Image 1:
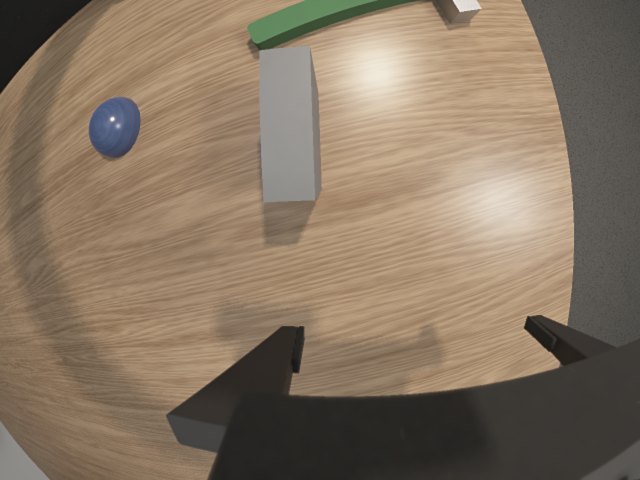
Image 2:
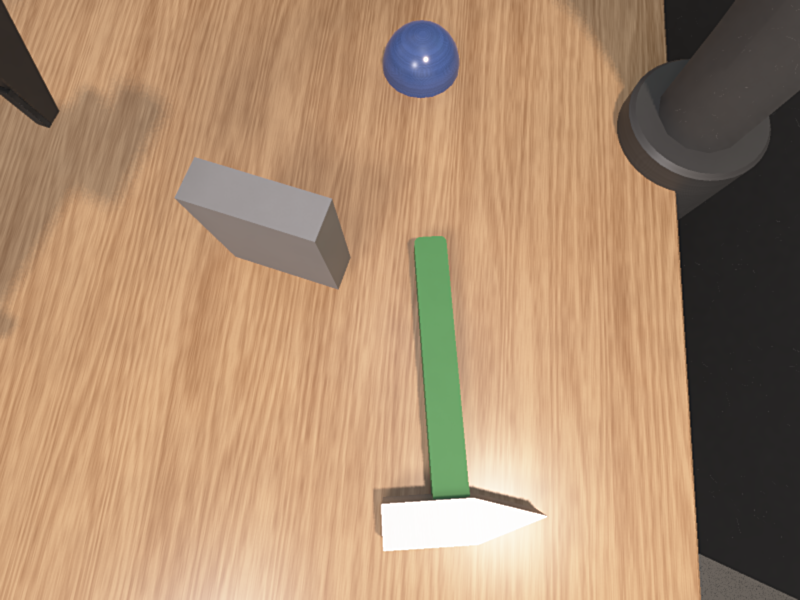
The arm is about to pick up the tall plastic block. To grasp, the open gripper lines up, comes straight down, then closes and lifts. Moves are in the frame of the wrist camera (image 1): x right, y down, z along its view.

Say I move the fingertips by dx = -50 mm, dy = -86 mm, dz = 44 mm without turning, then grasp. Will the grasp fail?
No
